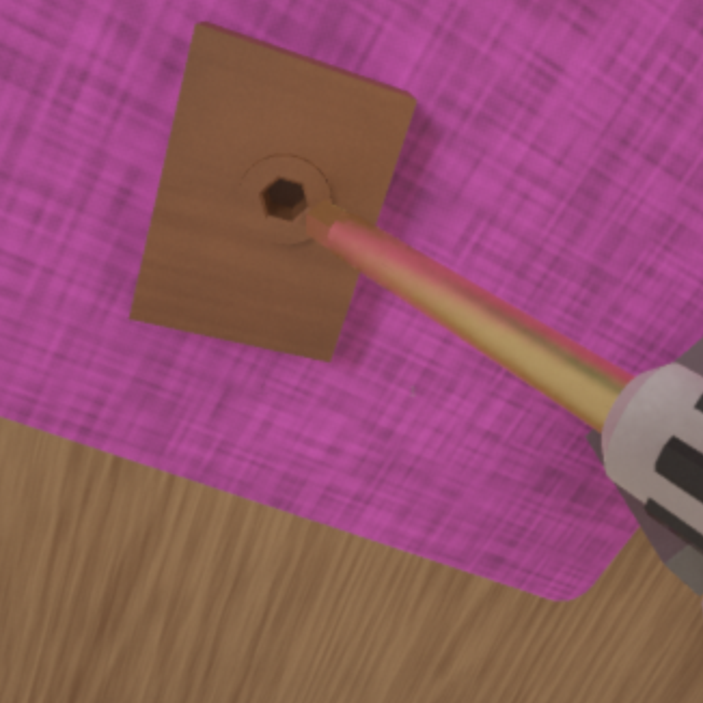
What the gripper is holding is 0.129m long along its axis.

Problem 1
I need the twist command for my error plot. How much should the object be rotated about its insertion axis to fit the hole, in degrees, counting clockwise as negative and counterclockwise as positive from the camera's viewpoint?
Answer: 15°
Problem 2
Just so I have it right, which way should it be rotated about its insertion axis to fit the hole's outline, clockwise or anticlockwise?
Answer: Anticlockwise
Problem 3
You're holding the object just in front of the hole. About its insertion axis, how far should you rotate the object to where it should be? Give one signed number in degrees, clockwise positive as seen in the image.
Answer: -15°
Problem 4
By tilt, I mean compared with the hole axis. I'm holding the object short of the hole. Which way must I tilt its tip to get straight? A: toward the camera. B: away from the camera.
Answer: B
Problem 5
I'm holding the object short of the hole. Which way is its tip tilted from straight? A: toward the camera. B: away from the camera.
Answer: A
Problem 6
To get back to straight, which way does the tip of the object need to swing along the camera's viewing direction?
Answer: Away from the camera
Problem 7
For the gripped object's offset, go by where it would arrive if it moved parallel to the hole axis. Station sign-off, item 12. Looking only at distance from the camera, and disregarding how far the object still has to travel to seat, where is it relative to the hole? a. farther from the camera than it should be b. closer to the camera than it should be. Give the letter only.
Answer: a
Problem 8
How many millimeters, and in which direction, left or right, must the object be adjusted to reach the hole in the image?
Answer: 8.2 mm, left
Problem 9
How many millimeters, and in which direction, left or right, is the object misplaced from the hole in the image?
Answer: 8.2 mm, right
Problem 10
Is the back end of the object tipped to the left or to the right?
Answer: right
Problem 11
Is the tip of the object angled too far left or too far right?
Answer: Too far left
